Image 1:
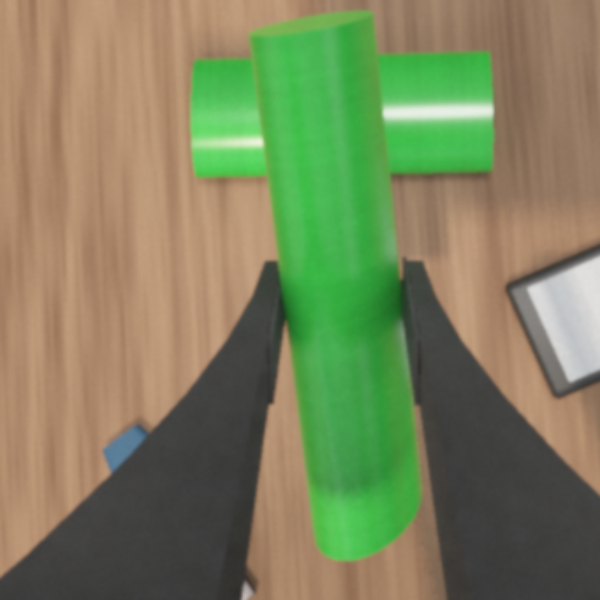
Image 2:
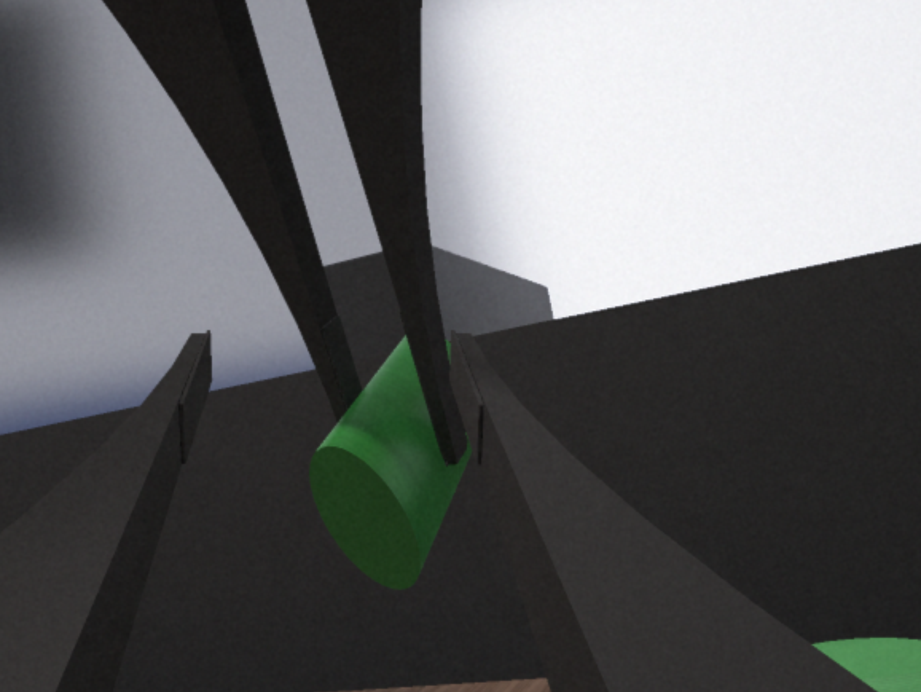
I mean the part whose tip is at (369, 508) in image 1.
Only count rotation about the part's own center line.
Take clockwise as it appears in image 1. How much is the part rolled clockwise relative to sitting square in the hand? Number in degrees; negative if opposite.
+16

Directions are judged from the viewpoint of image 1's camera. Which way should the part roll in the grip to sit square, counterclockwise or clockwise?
counterclockwise
